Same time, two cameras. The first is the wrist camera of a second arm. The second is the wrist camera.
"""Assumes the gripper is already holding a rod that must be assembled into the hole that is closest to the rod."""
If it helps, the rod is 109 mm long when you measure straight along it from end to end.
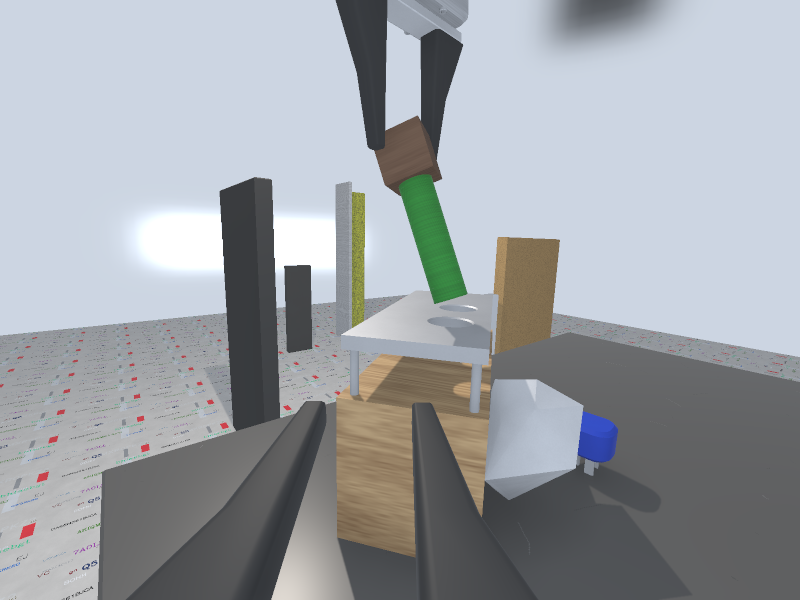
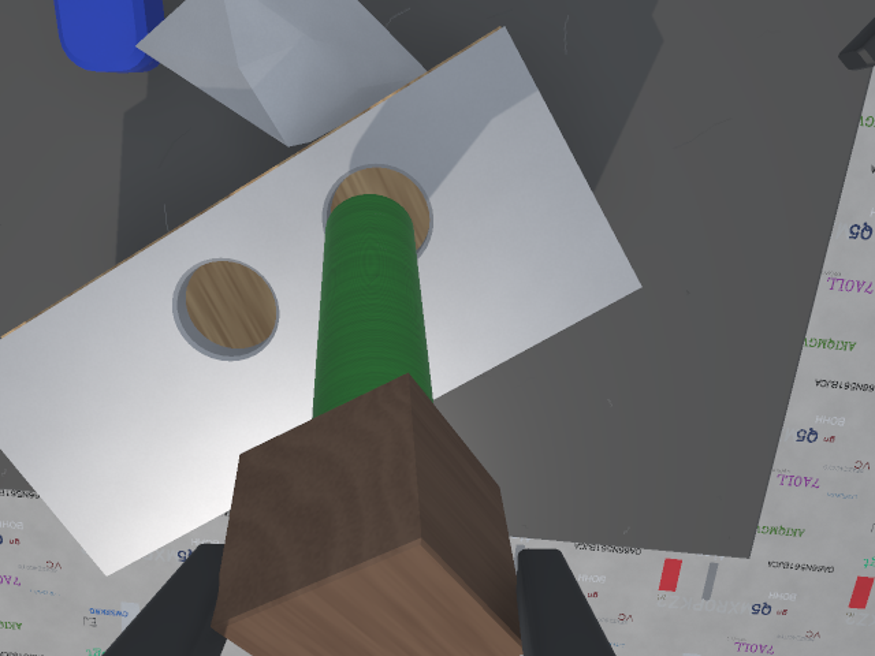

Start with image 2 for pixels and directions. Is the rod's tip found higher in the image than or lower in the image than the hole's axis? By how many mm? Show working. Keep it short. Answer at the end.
Tip at (369, 233), hole at (377, 220)
Gap along the axis ≈ 14.5 mm
Pushed straight in, it lands at (375, 224)
Its miss has a component of 3.7 px down in the image
Scale that way ≈ 3.73 px/mm
Offset = 3.7 / 3.73 = 1.0 mm
So: Lower, 1.0 mm

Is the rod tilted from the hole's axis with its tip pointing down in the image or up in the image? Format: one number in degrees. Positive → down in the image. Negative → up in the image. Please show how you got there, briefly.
Tip at (369, 233)
50 mm back along its center line: (372, 362)
If it were straight, that would be at (340, 281)
The difference has a component of 86.1 px down in the image
At about 5.0 px/mm, that's 86.1 / 5.0 = 17.2 mm
Its rear end leans asin(17.2 / 50) = 20° that way, so its tip points up in the image
So: -20

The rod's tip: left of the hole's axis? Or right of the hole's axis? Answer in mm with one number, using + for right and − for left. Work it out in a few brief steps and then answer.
Tip at (369, 233), hole at (377, 220)
Gap along the axis ≈ 14.5 mm
Pushed straight in, it lands at (375, 224)
Its miss has a component of 2.0 px left
Scale that way ≈ 3.74 px/mm
Offset = 2.0 / 3.74 = 0.5 mm
So: -0.5

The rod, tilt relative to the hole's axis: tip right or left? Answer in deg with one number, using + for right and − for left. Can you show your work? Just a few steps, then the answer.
Tip at (369, 233)
50 mm back along its center line: (372, 362)
If it were straight, that would be at (340, 281)
The difference has a component of 26.9 px right
At about 5.22 px/mm, that's 26.9 / 5.22 = 5.2 mm
Its rear end leans asin(5.2 / 50) = 6° that way, so its tip points left
So: -6
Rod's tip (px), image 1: (450, 298)
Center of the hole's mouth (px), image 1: (450, 321)
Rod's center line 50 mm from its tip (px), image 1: (427, 223)
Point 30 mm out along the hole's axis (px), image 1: (452, 274)
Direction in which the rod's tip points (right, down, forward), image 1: [0.29, 0.96, -0.01]
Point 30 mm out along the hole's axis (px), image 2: (364, 241)
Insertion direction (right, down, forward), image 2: [0.01, -0.30, 0.96]
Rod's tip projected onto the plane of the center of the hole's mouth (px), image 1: (449, 321)
